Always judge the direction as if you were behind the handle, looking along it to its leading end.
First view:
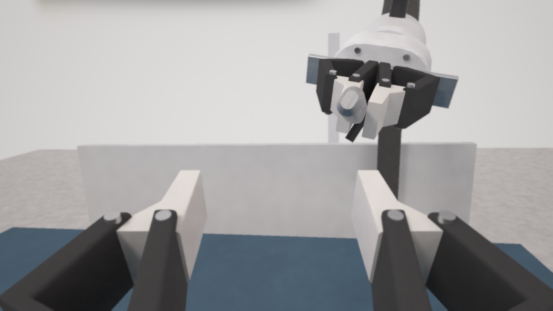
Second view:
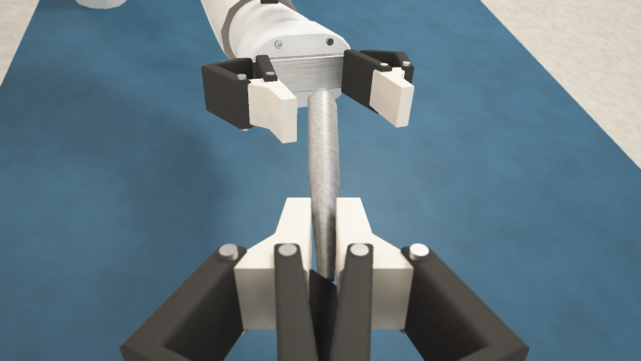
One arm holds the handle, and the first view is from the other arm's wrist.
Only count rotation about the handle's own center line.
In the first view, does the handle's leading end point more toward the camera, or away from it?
toward
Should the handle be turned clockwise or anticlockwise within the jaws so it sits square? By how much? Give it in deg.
19° clockwise
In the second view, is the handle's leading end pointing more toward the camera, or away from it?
away
